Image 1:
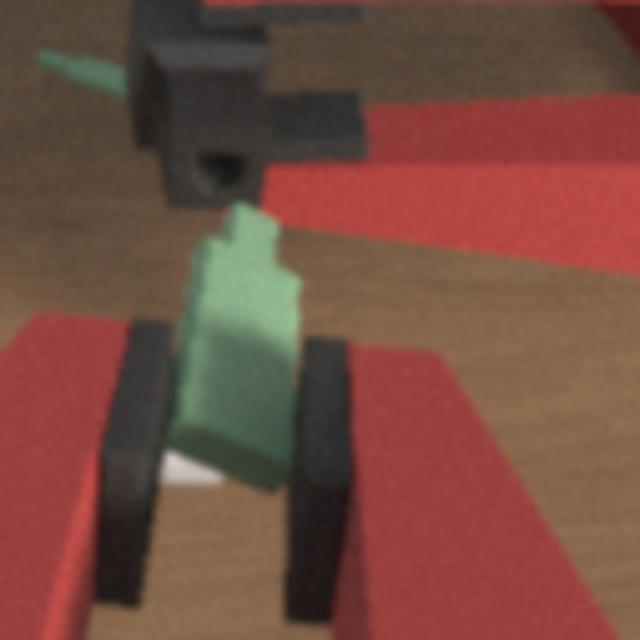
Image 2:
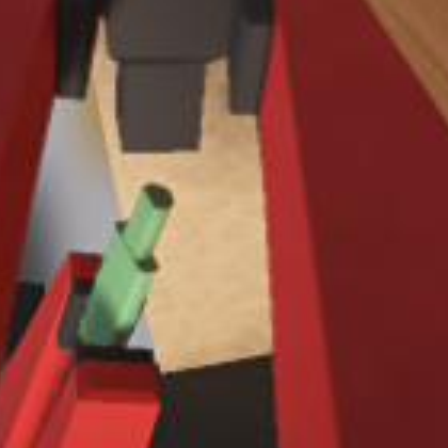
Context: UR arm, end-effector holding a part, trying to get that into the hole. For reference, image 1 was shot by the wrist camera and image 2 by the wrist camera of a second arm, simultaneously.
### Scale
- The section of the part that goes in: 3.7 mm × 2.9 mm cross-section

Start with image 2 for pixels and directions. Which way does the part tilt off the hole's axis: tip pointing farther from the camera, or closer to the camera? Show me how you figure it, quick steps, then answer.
Tip at (156, 196)
20 mm back along its center line: (113, 304)
If it were straight, that would be at (151, 333)
The difference has a component of 22.1 px farther from the camera
At about 6.04 px/mm, that's 22.1 / 6.04 = 3.7 mm
Its tail end leans asin(3.7 / 20) = 11° that way, so its tip points closer to the camera
Answer: closer
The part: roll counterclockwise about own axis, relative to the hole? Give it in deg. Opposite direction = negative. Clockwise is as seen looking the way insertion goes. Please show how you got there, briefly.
Across its tip, its midline runs from (144, 198) to (169, 193)
Matched to the hole, that would run from (142, 194) to (170, 197)
So it's rolled about 21° clockwise
Answer: -21
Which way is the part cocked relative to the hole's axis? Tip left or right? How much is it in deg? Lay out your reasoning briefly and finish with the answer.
Tip at (156, 196)
20 mm back along its center line: (113, 304)
If it were straight, that would be at (151, 333)
The difference has a component of 39.0 px left
At about 8.78 px/mm, that's 39.0 / 8.78 = 4.4 mm
Its tail end leans asin(4.4 / 20) = 13° that way, so its tip points right
Answer: 13° right
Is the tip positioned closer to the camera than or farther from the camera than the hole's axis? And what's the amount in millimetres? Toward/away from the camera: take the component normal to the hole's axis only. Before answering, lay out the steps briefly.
Image 2: tip at (156, 196), hole at (155, 131)
Image 1: tip at (250, 222), hole at (220, 169)
Let g be the gap along the axis, d the offset away from image 2's camera, and s the offset to the right in image 2
s ≈ 0.4 mm
In image 2 it looks 6.5 mm out along the axis: 0.84 g - 0.54 d = 6.5
In image 1 it looks 1.2 mm across the axis (right is positive): -0.99 d - 0.15 s = 1.2
Solving: g = 6.9 mm, d = -1.3 mm
Answer: 1.3 mm closer
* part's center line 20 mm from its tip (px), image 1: (236, 356)
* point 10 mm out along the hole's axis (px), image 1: (239, 246)
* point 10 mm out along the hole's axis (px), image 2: (152, 212)
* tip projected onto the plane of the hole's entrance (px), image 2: (159, 139)
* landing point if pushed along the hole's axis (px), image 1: (236, 171)
